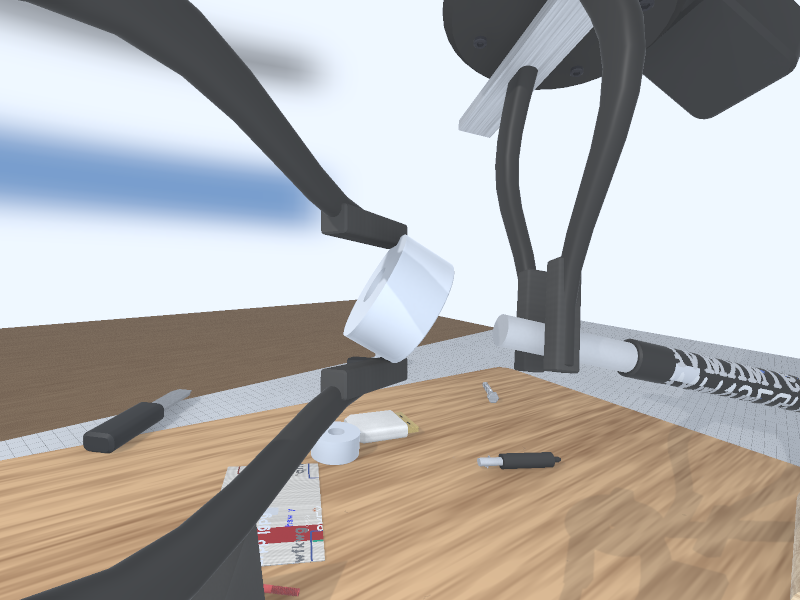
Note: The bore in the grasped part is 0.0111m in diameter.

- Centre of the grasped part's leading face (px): (420, 312)
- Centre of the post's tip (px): (500, 330)
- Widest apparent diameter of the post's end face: 32 px
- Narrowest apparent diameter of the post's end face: 15 px
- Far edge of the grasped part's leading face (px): (407, 310)
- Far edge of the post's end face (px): (493, 328)
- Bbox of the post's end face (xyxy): [492, 314, 508, 346]
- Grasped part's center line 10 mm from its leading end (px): (391, 294)
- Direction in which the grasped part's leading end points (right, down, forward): [0.83, 0.51, 0.21]
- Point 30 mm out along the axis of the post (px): (401, 308)
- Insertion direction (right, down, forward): [0.95, 0.21, 0.23]
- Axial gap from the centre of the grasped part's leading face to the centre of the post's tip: 23.9 mm
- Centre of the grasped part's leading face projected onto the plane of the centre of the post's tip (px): (497, 329)

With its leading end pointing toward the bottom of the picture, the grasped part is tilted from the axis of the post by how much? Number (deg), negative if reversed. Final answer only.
18

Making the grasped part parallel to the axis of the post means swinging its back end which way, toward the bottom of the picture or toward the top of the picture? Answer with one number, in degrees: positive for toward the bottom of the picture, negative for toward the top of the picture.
18

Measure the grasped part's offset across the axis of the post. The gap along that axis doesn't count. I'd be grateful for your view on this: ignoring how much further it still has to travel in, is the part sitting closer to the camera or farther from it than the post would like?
farther

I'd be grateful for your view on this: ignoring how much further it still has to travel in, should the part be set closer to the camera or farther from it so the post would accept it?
closer
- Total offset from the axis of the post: 1.8 mm
